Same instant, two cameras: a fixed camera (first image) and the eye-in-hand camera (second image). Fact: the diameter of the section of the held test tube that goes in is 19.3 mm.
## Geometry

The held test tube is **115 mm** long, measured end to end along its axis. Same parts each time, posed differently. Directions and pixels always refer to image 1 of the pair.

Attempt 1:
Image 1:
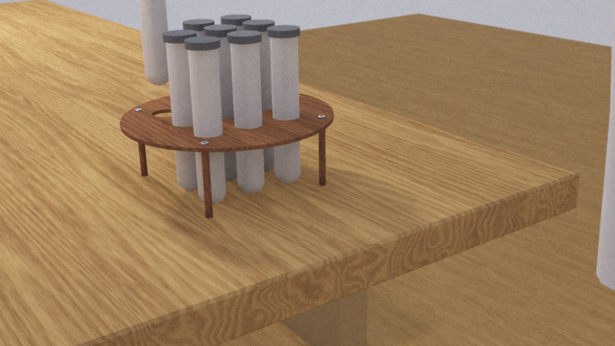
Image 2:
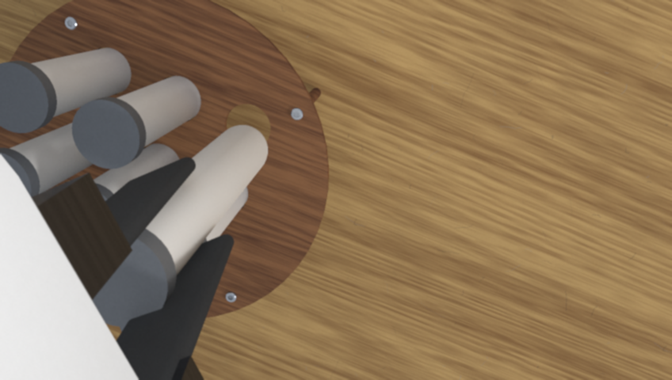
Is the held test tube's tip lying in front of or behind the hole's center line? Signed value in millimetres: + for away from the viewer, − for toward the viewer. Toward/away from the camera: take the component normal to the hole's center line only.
5.4
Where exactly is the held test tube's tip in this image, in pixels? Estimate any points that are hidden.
(159, 84)

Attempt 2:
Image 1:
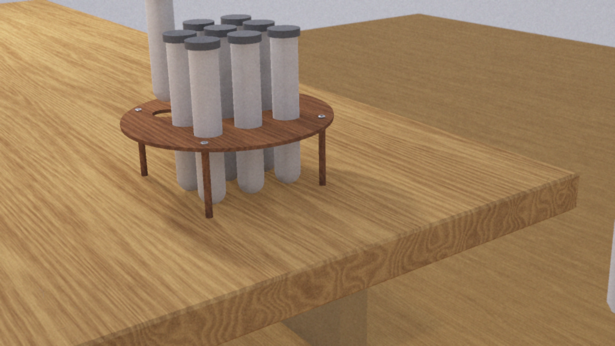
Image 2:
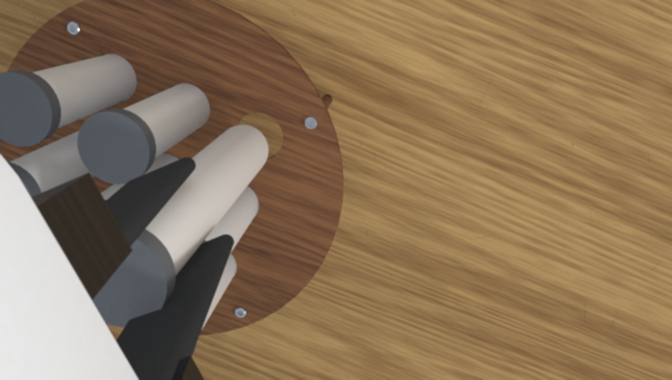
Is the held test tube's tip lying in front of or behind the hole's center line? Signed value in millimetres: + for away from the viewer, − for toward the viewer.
-0.7
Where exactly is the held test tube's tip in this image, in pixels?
(167, 101)
